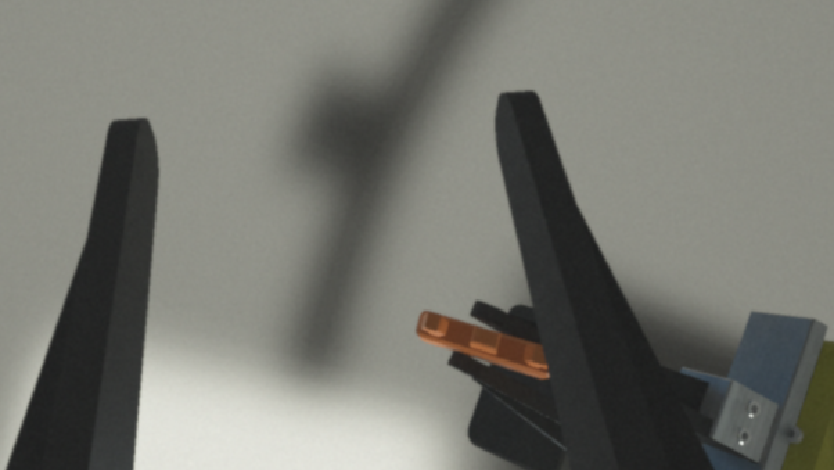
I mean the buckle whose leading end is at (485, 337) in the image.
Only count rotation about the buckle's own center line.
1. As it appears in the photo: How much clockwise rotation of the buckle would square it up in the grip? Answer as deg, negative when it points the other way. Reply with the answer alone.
9
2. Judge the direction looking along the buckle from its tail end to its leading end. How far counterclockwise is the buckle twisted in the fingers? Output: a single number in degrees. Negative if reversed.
-9
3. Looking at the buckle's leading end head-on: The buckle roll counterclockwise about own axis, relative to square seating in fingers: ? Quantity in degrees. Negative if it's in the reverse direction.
9
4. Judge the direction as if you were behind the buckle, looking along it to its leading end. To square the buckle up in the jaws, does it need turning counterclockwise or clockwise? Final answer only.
counterclockwise
